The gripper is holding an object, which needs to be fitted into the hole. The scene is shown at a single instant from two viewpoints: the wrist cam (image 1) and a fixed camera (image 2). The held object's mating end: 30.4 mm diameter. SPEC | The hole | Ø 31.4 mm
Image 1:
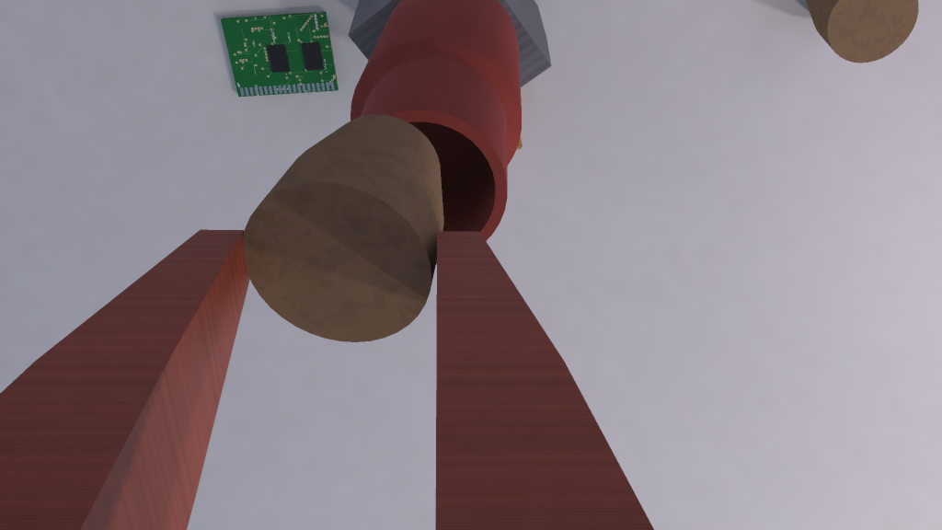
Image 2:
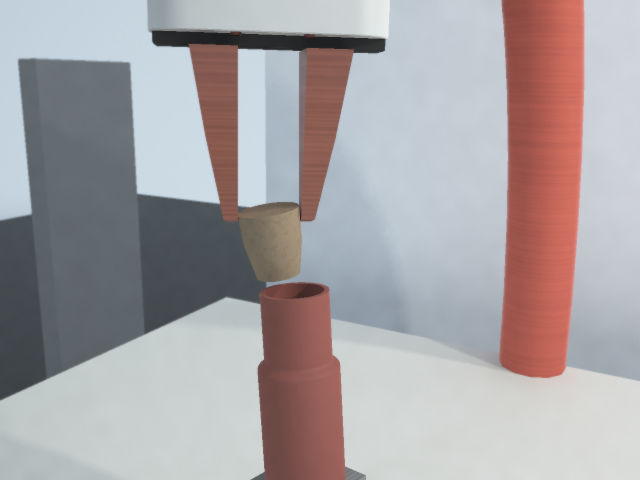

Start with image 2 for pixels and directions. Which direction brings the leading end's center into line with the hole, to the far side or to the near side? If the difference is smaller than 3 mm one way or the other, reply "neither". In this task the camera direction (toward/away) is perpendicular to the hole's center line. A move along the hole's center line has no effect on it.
near side

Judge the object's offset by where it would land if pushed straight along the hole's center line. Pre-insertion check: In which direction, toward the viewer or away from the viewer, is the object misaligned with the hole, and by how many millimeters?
Away from the viewer, 7.9 mm

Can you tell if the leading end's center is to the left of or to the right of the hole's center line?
left

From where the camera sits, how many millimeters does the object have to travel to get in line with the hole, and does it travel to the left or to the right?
7.7 mm, to the right

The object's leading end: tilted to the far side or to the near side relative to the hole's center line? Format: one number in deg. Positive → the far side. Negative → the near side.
5

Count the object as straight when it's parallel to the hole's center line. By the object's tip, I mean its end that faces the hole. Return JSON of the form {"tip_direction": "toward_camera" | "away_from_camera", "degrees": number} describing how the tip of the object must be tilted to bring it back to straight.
{"tip_direction": "toward_camera", "degrees": 5}

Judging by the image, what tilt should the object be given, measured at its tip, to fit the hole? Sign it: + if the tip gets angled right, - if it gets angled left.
-6°

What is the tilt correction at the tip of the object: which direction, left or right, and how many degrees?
Left, 6°
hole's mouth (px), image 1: [422, 191]
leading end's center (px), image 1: [384, 167]
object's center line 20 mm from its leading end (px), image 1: [359, 219]
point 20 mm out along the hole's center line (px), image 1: [413, 235]
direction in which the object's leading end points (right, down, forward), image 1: [0.14, -0.56, 0.81]
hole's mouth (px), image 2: [294, 290]
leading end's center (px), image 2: [278, 274]
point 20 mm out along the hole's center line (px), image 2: [292, 253]
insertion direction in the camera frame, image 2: [0.05, 0.98, 0.18]
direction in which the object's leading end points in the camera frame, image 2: [0.14, 0.95, 0.27]
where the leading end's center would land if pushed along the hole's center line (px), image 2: [279, 287]
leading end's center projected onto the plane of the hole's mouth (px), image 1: [388, 152]

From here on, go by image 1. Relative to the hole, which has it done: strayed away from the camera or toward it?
toward

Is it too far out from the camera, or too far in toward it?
Too far in toward the camera, 6.6 mm.

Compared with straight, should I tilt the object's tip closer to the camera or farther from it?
Farther from the camera.

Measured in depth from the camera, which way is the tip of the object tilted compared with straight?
Toward the camera
